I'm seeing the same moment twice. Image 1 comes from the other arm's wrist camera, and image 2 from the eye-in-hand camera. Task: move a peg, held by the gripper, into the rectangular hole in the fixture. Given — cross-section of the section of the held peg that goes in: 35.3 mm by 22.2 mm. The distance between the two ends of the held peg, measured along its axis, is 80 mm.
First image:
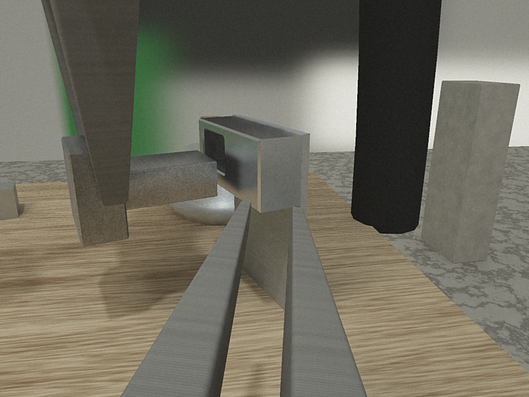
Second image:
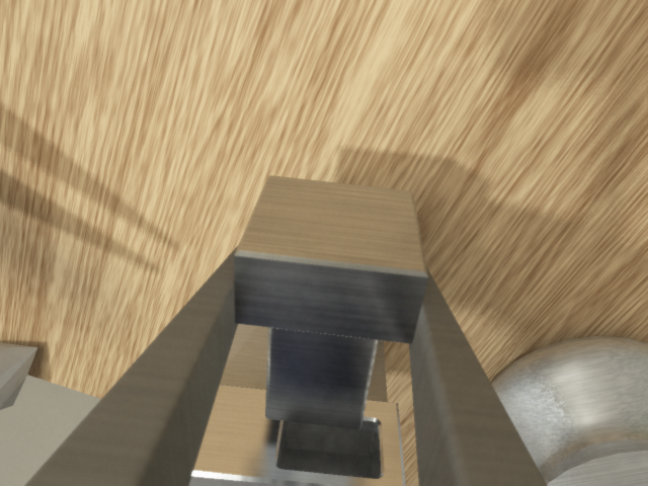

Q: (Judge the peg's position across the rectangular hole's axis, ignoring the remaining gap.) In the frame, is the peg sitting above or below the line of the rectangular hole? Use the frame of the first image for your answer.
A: Below
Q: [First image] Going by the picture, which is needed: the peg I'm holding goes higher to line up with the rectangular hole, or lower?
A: higher
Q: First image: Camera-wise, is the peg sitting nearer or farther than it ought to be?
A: nearer
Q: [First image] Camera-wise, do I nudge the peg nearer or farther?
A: farther
